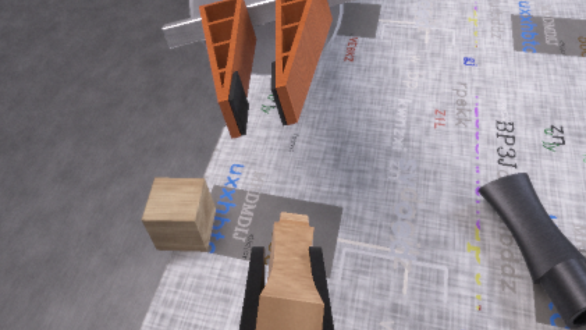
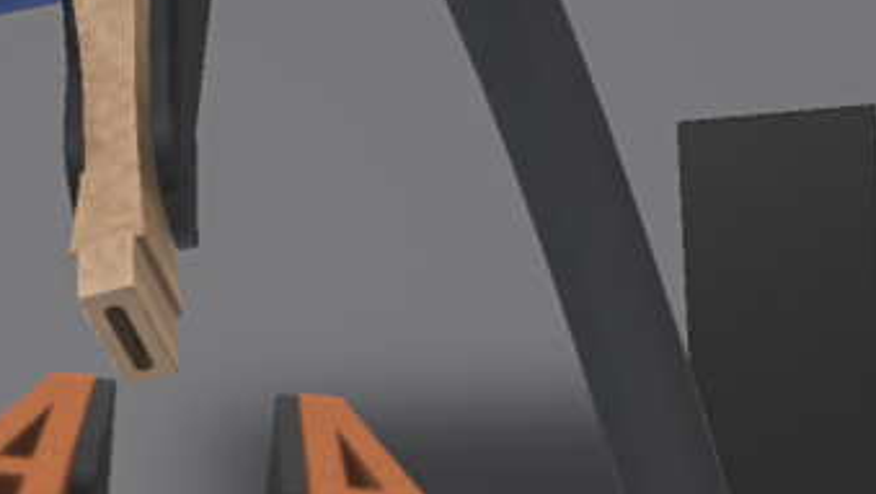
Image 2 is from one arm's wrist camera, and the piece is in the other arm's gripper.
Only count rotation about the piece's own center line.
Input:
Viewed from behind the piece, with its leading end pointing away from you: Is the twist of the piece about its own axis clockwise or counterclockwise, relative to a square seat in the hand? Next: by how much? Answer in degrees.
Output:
clockwise, 7 degrees
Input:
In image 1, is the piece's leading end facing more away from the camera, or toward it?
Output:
away
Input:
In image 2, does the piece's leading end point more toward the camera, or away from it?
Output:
toward
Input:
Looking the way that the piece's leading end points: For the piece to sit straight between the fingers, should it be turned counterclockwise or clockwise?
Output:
counterclockwise
